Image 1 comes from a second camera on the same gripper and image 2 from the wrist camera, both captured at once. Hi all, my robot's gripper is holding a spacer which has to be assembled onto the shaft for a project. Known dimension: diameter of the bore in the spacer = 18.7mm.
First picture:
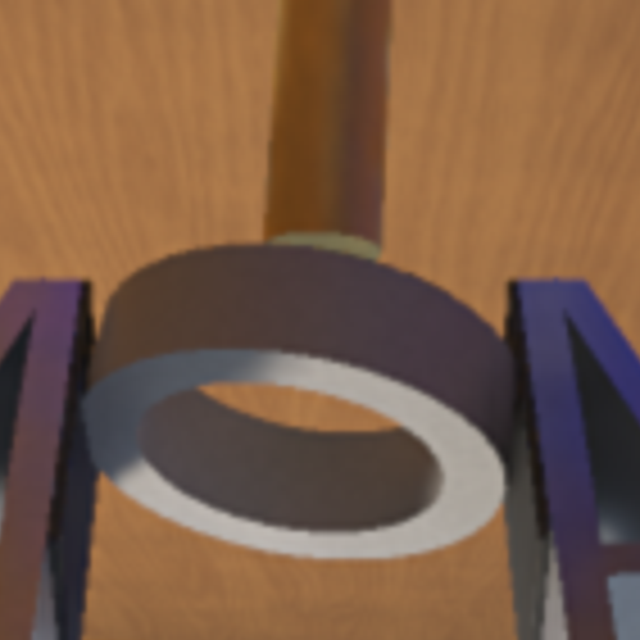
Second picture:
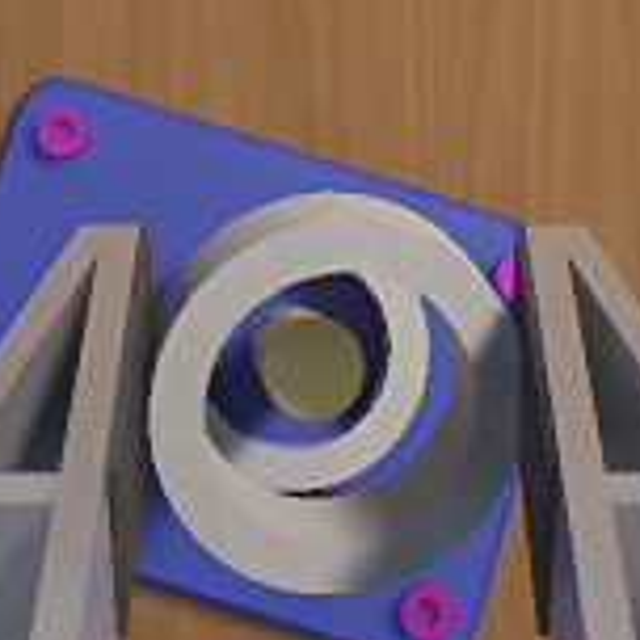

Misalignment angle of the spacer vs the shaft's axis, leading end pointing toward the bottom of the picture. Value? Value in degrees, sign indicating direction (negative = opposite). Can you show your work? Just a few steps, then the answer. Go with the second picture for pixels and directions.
Leading end at (324, 370)
10 mm back along its center line: (347, 421)
If it were straight, that would be at (331, 377)
The difference has a component of 44.6 px toward the bottom of the picture
At about 15.65 px/mm, that's 44.6 / 15.65 = 2.8 mm
Its rear end leans asin(2.8 / 10) = 16° that way, so its leading end points toward the top of the picture
So: -16
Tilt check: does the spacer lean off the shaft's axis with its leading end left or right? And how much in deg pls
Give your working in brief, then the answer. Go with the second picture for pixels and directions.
Leading end at (324, 370)
10 mm back along its center line: (347, 421)
If it were straight, that would be at (331, 377)
The difference has a component of 16.7 px right
At about 15.06 px/mm, that's 16.7 / 15.06 = 1.1 mm
Its rear end leans asin(1.1 / 10) = 6° that way, so its leading end points left
So: 6 deg left
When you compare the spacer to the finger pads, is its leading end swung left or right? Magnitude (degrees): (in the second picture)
9 deg left
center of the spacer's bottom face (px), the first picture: (309, 357)
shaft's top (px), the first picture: (322, 250)
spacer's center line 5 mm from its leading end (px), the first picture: (296, 426)
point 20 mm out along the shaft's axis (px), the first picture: (305, 565)
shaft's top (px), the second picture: (313, 368)
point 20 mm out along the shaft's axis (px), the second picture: (327, 381)
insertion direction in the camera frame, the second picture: [-0.05, 0.22, 0.97]
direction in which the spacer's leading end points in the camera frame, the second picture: [-0.16, -0.07, 0.98]
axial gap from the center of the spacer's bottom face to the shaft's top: 6.9 mm
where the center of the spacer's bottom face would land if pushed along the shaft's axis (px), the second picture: (319, 366)
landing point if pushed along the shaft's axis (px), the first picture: (315, 250)
